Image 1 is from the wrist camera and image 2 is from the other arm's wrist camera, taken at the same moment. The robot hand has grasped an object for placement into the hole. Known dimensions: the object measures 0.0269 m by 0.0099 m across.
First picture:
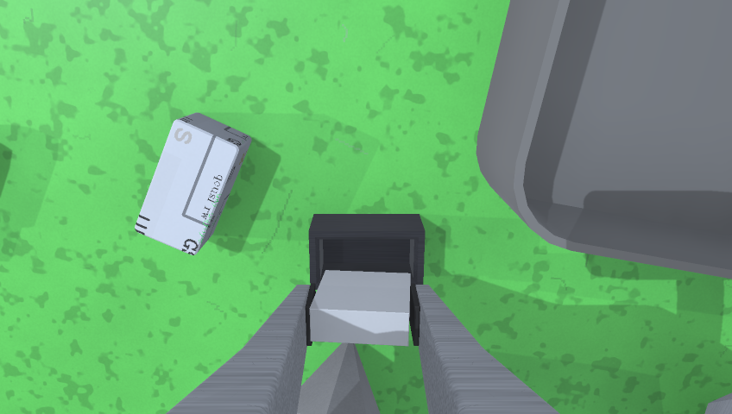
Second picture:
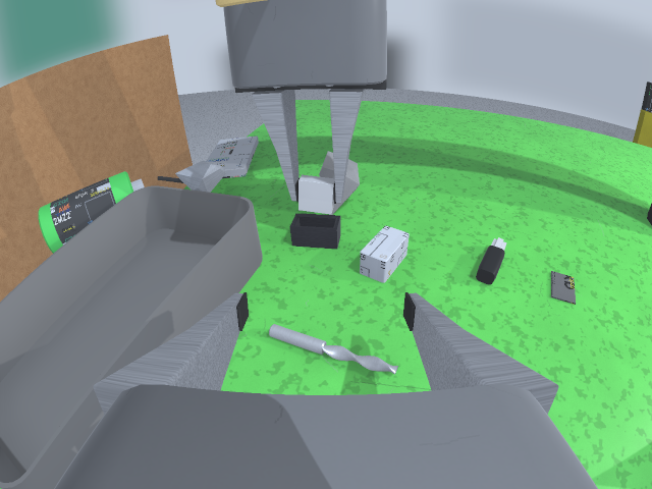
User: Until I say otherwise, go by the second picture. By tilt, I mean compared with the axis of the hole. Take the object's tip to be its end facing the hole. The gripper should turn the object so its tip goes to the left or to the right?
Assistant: So the tip goes to the right.

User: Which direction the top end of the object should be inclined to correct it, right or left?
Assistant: It should be inclined to the left.

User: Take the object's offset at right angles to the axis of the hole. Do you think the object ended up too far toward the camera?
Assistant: No

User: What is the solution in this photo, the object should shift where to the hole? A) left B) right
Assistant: A

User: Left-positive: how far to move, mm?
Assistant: 1 mm
